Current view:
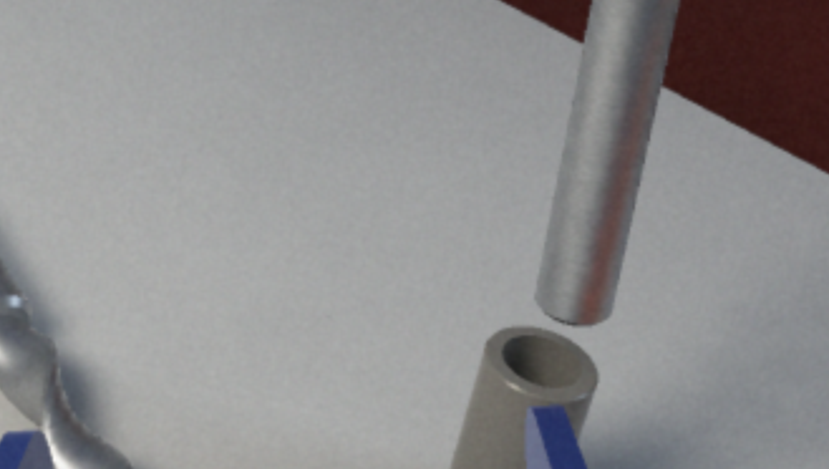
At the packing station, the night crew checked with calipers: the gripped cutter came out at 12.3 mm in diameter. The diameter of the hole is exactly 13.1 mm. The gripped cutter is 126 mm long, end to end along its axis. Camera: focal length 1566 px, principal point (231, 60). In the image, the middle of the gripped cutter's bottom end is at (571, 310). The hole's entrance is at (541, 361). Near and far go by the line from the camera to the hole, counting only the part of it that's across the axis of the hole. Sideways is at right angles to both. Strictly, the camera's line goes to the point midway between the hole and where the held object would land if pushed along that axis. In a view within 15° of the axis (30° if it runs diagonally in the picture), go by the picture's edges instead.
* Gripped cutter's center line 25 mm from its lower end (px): (600, 169)
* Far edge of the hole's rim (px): (548, 339)
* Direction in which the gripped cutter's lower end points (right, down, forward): [-0.10, 0.93, 0.36]
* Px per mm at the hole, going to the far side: 3.6
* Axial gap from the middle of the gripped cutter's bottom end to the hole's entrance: 9.5 mm
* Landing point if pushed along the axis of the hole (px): (556, 357)
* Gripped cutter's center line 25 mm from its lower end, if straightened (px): (613, 179)
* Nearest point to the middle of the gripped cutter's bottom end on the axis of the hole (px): (556, 314)

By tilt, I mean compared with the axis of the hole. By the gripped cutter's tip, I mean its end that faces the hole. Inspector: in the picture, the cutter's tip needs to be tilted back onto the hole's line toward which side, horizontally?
Left

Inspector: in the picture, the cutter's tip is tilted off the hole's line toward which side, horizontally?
Right

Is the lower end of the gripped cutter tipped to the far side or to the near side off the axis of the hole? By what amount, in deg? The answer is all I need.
6° to the near side

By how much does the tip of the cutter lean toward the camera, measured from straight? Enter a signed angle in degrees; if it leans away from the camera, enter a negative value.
6°

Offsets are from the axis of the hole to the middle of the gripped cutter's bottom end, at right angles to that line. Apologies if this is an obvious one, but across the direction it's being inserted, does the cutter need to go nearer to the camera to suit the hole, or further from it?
nearer

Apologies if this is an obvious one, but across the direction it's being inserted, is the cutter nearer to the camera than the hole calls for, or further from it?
further
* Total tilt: 8°
